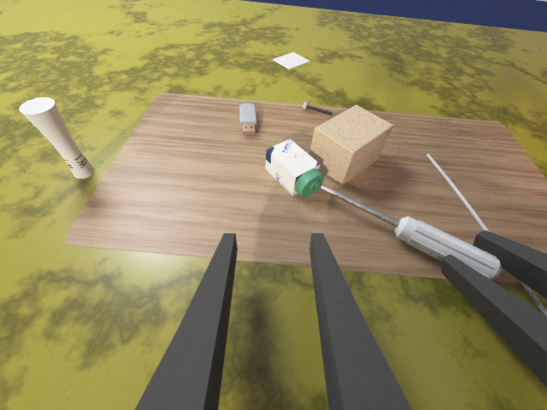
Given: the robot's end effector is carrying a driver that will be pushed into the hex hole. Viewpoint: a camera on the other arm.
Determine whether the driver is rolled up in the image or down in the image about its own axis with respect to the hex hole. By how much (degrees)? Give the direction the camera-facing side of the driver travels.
Unclear from this view: probably between 23 deg up and 56 deg down. I'd look again from closer, or from another side.
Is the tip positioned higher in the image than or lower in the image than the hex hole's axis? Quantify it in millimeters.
higher, 2.5 mm
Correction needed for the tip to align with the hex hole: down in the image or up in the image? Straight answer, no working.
down
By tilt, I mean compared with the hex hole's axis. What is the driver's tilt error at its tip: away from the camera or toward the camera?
The tip is off by 13° toward the camera.
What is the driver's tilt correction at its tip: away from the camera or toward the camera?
The tip needs 13° away from the camera.
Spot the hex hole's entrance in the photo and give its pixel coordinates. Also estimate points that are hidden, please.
(315, 186)
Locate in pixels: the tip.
(321, 186)
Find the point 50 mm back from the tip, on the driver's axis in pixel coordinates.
(381, 216)
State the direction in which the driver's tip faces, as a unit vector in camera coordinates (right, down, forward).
[-0.84, -0.46, 0.29]
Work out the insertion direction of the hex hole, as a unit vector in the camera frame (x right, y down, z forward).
[-0.60, -0.65, 0.47]
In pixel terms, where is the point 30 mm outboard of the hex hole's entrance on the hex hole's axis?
(342, 210)
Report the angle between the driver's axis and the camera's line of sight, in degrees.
80 deg
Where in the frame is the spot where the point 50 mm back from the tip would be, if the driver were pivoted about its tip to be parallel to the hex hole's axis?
(369, 229)
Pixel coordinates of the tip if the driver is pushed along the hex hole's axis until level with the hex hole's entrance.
(318, 184)
